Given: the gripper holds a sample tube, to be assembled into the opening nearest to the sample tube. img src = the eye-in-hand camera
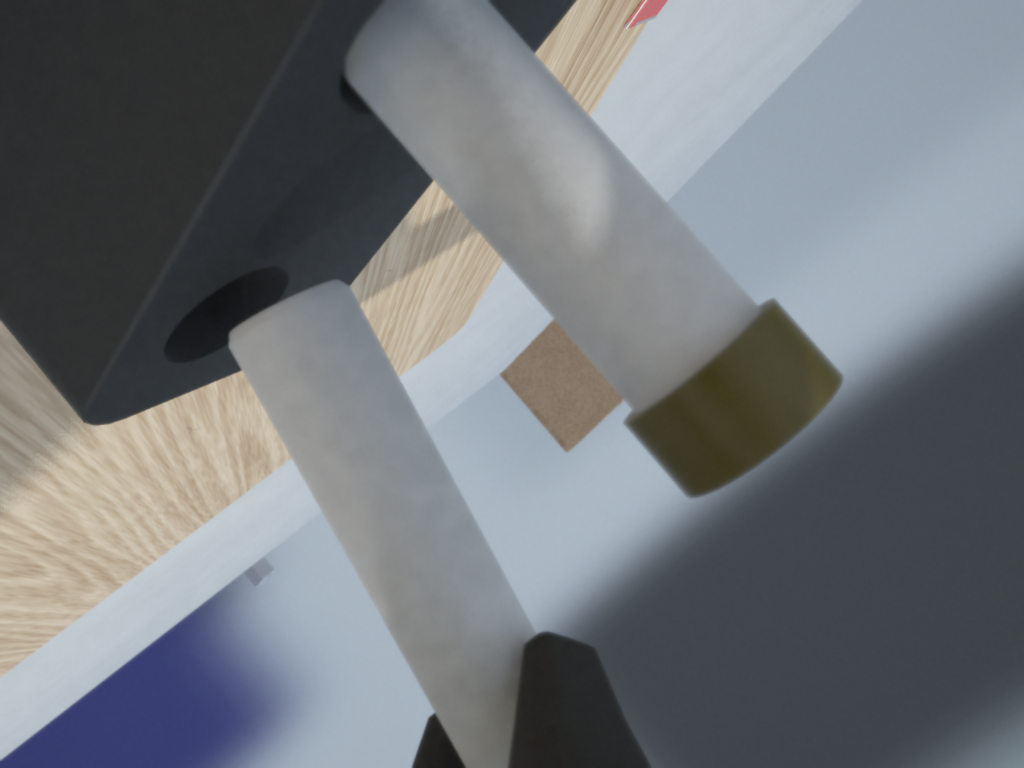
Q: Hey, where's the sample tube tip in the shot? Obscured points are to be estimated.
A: [285, 307]

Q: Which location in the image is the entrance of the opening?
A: [229, 315]

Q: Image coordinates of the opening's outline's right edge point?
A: [287, 272]

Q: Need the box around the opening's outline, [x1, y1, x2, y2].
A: [163, 266, 288, 362]

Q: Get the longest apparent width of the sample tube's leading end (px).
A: 121

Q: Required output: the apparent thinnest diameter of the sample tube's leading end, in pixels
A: 13

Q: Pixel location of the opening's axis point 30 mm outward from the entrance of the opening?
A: [415, 538]

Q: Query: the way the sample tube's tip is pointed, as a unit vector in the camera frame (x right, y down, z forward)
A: [-0.46, -0.88, -0.12]

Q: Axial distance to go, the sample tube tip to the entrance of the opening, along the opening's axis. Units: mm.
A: 6 mm

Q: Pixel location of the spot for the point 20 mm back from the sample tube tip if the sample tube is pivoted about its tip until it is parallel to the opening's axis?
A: [426, 473]

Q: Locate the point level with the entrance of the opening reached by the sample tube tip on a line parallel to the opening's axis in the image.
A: [244, 258]

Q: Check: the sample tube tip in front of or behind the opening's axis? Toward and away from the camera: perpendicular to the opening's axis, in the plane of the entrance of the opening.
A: in front

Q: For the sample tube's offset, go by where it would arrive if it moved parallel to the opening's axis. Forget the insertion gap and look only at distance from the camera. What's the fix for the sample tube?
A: Move it away from the camera.

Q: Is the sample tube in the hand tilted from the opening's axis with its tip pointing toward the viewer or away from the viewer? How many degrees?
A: 12° toward

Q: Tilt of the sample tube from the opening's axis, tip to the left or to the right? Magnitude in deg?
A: 11° right
